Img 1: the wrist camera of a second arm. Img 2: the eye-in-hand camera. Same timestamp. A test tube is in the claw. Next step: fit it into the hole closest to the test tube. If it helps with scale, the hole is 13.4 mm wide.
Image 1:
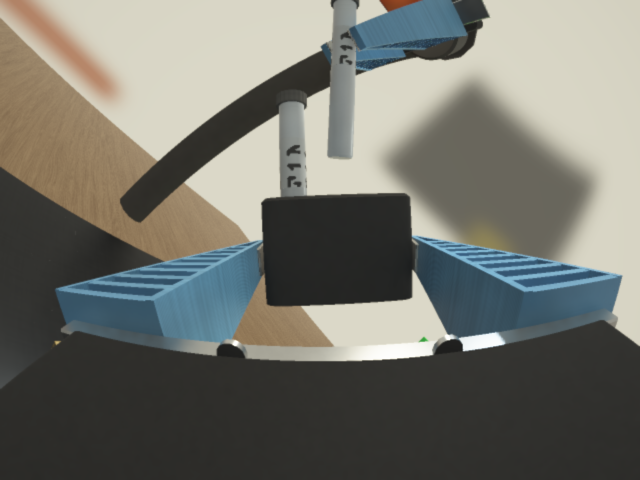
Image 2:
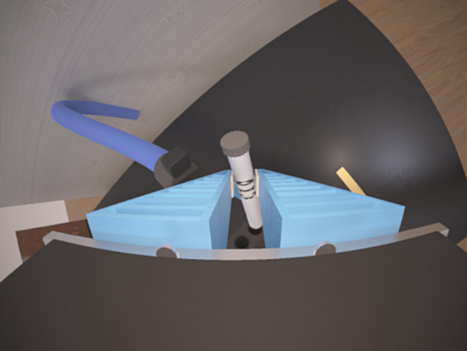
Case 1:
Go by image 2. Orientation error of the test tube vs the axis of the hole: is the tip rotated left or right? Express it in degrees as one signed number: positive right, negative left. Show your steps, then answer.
Tip at (256, 222)
50 mm back along its center line: (247, 188)
If it were straight, that would be at (259, 189)
The difference has a component of 12.8 px left
At about 1.5 px/mm, that's 12.8 / 1.5 = 8.5 mm
Its back end leans asin(8.5 / 50) = 10° that way, so its tip points right
Answer: 10
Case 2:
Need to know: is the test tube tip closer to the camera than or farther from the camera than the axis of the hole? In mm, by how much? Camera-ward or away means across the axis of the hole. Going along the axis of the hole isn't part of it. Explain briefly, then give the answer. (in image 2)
Image 2: tip at (256, 222), hole at (255, 227)
Image 1: tip at (339, 158), hole at (336, 197)
Let g be the gap along the axis, d the offset away from image 2's camera, and s the offset to the right in image 2
s ≈ 0.4 mm
In image 2 it looks 4.6 mm out along the axis: 0.42 g + 0.91 d = 4.6
In image 1 it looks 18.4 mm out along the axis: 0.99 g + 0.07 d - 0.09 s = 18.4
Solving: g = 18.9 mm, d = -3.7 mm
Answer: 3.7 mm closer
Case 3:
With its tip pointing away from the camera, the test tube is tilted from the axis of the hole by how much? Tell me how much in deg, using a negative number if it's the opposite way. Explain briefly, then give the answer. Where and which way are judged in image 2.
Tip at (256, 222)
50 mm back along its center line: (247, 188)
If it were straight, that would be at (259, 189)
The difference has a component of 0.7 px farther from the camera
At about 1.23 px/mm, that's 0.7 / 1.23 = 0.6 mm
Its back end leans asin(0.6 / 50) = 1° that way, so its tip points closer to the camera
Answer: -1
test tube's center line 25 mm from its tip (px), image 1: (341, 107)
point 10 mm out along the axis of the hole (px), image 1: (335, 175)
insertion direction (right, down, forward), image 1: [0.04, 1.00, 0.03]
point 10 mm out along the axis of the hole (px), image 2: (255, 223)
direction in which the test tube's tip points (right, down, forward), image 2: [0.21, 0.64, 0.74]
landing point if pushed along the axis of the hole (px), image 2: (255, 231)
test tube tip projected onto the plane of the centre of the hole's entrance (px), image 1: (341, 197)
